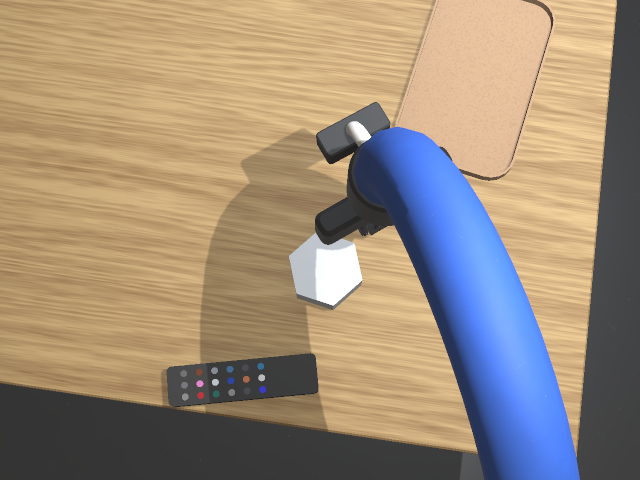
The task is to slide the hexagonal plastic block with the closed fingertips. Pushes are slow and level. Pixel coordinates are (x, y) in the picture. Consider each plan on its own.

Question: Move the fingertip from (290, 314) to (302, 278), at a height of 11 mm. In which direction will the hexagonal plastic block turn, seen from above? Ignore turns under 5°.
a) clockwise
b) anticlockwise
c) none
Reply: a

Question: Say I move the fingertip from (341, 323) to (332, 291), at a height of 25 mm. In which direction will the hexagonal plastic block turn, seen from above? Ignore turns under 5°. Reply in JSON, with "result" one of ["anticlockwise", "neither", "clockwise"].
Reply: {"result": "neither"}
